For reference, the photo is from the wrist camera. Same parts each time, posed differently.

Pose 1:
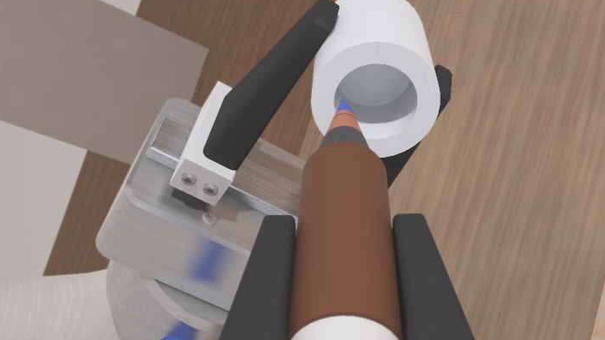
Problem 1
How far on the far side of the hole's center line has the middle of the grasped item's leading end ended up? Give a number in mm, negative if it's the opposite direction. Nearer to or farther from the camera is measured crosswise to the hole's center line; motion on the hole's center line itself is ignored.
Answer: -0.9
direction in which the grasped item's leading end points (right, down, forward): [0.01, -0.53, 0.85]
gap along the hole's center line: 1.4 mm

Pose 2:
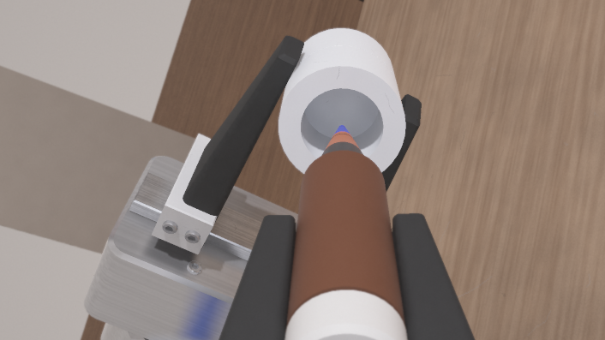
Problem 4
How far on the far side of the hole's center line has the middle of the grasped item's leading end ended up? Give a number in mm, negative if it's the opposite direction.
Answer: 0.0
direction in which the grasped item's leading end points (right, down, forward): [0.01, -0.42, 0.91]
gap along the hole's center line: 0.2 mm
